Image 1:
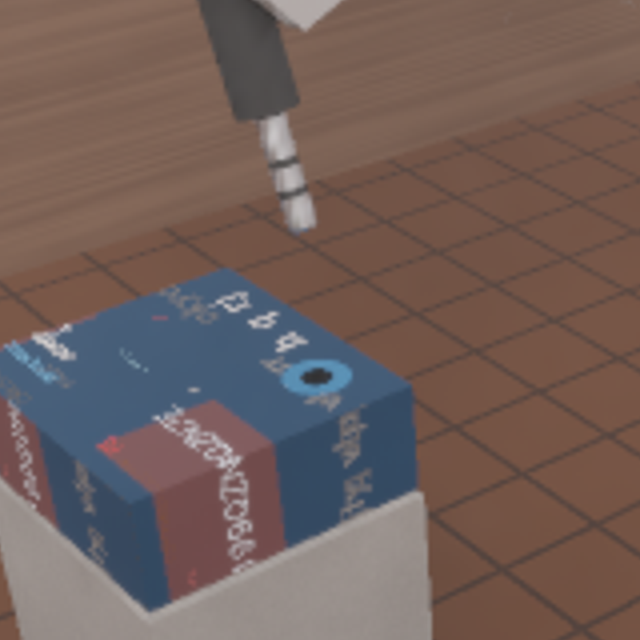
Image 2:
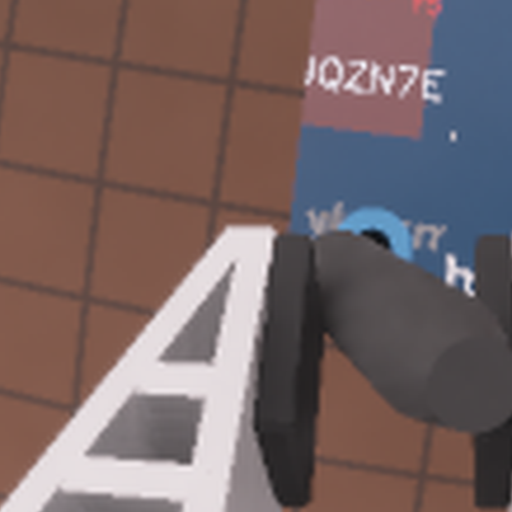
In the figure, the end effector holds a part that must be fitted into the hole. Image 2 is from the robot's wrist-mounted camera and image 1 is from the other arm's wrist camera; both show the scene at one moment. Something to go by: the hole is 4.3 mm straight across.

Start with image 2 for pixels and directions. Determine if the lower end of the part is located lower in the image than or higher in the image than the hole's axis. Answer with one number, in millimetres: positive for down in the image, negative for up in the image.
-2.5
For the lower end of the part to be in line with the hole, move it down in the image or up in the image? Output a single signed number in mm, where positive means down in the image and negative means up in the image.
+2.5
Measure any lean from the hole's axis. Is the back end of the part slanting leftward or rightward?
It slants rightward.
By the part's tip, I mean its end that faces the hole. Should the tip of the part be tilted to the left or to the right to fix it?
The tip should be tilted to the right.
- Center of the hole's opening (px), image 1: (316, 377)
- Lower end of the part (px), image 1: (304, 229)
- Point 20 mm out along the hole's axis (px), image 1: (302, 232)
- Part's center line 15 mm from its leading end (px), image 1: (265, 102)
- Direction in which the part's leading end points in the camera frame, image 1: [0.23, 0.88, 0.42]
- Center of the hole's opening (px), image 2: (372, 247)
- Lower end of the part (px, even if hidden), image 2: (313, 255)
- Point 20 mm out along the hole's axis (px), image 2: (353, 277)
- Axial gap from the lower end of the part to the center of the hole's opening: 22.3 mm
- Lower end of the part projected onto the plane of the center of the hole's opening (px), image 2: (341, 225)
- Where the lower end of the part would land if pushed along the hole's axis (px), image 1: (320, 394)
